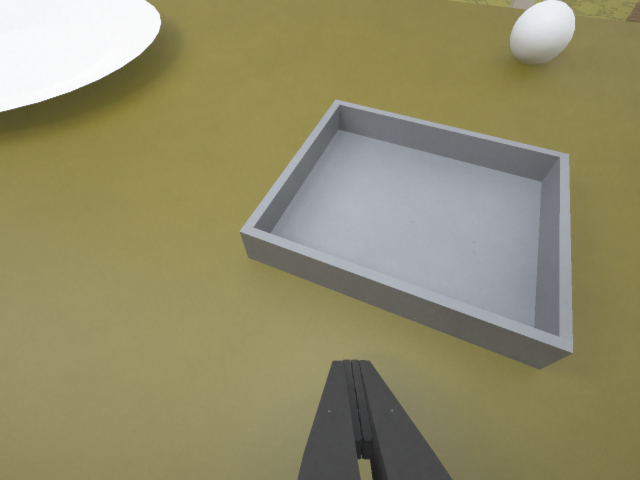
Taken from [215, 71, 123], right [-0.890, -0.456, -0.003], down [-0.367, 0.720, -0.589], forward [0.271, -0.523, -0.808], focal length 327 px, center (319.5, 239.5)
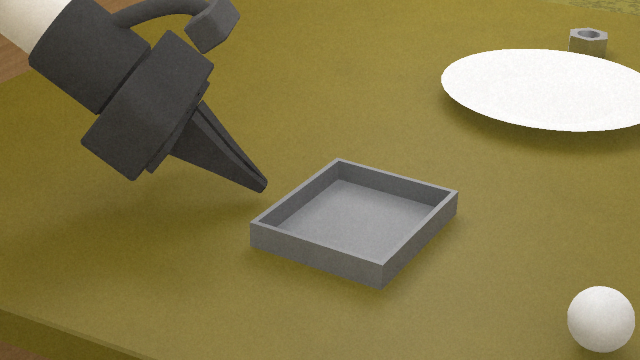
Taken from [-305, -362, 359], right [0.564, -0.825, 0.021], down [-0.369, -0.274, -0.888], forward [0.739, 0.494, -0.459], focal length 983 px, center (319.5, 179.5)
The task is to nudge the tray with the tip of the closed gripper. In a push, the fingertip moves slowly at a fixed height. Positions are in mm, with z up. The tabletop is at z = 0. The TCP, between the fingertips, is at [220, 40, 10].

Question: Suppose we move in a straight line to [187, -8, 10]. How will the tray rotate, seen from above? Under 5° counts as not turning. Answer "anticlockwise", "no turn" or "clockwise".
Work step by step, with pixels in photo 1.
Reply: The push goes from [350, 367] to [479, 292].
In photo 1, it goes mostly right.
The center of mass is at [412, 209]. Projected to the push's height, it's at [415, 203].
The push's line passes below the center of mass.
Pushing right, below the center of mass, turns it counterclockwise.
Answer: anticlockwise
